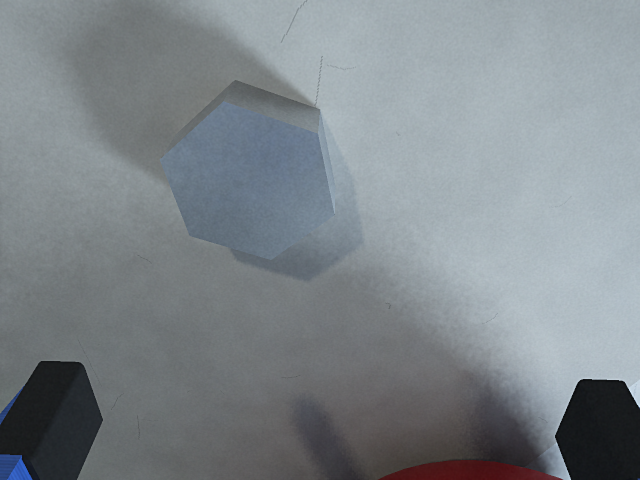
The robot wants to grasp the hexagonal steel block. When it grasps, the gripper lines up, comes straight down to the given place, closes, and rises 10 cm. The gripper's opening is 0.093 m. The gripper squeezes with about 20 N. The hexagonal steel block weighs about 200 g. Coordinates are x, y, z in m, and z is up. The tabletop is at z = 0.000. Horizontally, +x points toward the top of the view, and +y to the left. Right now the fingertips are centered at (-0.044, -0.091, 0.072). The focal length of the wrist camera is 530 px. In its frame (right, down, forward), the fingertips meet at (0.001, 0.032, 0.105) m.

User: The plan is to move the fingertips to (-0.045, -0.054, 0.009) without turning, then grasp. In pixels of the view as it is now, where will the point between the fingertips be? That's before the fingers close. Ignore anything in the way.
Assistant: (208, 228)

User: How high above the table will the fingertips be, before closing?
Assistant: 0.009 m

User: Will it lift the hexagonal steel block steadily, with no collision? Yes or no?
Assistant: No

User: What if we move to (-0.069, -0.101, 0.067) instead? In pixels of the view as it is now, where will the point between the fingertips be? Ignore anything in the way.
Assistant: (369, 455)

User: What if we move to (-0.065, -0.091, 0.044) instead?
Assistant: (329, 366)

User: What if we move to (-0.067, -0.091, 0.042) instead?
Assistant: (329, 364)

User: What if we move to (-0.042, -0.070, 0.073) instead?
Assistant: (217, 395)

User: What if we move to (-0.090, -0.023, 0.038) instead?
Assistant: (105, 402)

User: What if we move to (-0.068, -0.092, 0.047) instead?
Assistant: (332, 383)
